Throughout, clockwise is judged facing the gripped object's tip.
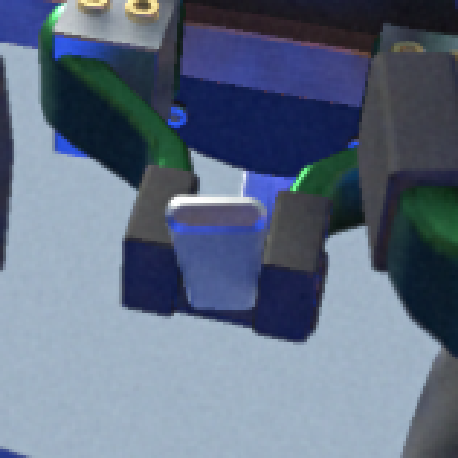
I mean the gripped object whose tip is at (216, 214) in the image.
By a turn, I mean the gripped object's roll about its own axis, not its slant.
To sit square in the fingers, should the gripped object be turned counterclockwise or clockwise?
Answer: clockwise

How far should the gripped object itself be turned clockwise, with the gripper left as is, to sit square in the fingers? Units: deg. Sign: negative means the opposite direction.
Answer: +10.8
